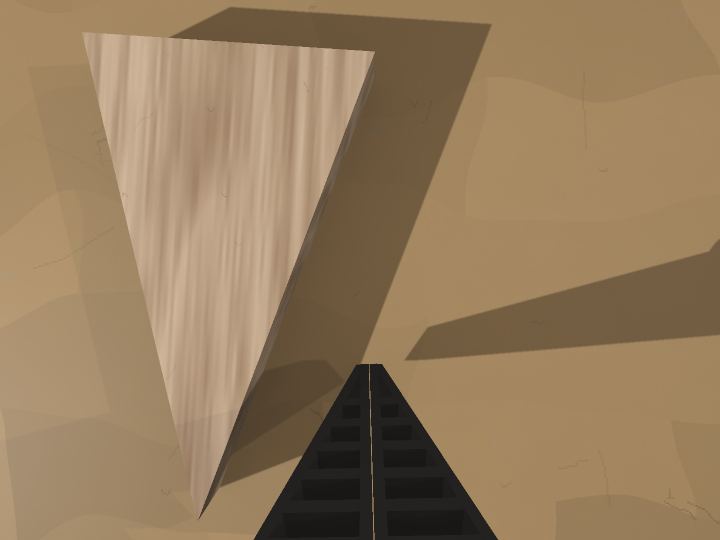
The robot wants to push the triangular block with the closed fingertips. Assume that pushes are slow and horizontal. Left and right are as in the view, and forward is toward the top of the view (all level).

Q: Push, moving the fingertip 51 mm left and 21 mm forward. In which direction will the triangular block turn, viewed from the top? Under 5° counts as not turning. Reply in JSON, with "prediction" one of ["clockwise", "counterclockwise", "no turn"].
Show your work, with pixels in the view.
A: The push goes from (369, 374) to (188, 299).
In the view, it goes mostly left.
The center of mass is at (227, 209).
The push's line passes below the center of mass.
Pushing left, below the center of mass, turns it clockwise.
Answer: {"prediction": "clockwise"}
